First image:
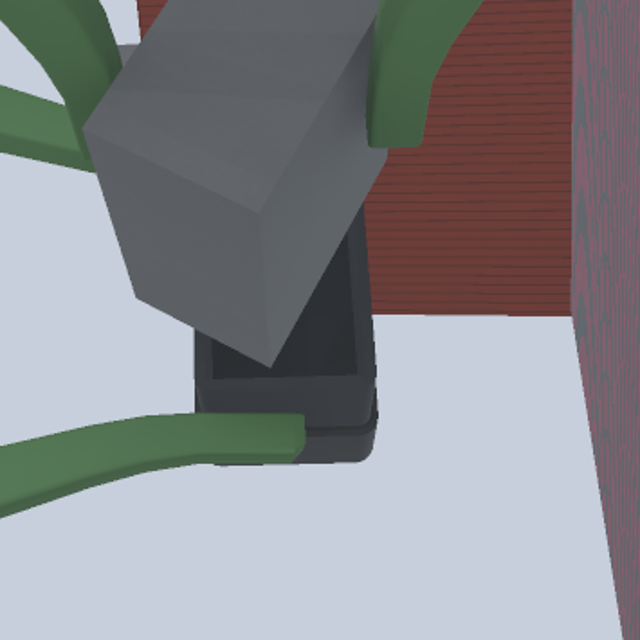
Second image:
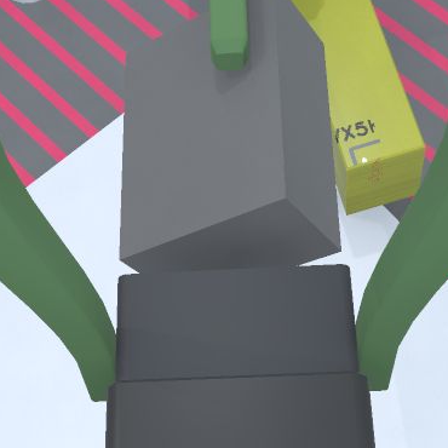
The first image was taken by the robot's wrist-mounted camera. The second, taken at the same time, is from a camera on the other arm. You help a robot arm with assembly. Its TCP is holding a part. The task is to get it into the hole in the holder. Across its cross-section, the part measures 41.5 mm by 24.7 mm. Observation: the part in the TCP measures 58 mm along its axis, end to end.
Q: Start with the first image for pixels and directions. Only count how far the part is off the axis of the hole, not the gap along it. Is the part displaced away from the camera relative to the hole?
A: Yes
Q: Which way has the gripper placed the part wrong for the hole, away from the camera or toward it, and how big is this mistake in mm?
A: Away from the camera, 1 mm.
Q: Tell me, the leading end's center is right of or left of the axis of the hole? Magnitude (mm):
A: left, 2 mm
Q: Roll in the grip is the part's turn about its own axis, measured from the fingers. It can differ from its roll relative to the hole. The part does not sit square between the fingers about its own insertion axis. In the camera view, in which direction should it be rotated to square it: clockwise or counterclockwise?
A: Counterclockwise
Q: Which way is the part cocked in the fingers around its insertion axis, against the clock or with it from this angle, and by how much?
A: With the clock, 30°
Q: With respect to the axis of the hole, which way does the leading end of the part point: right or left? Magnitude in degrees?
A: 0 degrees
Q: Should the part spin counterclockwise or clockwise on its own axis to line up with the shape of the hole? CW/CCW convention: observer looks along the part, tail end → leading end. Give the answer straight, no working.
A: counterclockwise
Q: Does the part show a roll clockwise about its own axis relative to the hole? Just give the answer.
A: yes
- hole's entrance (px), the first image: (279, 256)
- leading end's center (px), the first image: (263, 227)
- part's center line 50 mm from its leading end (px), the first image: (252, 72)
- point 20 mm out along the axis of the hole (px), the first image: (278, 206)
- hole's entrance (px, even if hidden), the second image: (235, 304)
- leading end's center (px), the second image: (229, 255)
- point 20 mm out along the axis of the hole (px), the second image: (232, 224)
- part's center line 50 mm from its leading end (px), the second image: (224, 75)
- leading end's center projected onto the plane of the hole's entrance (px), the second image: (231, 298)
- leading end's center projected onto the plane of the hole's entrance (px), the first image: (265, 252)
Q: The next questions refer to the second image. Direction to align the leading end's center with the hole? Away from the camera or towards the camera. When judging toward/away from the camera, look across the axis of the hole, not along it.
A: away
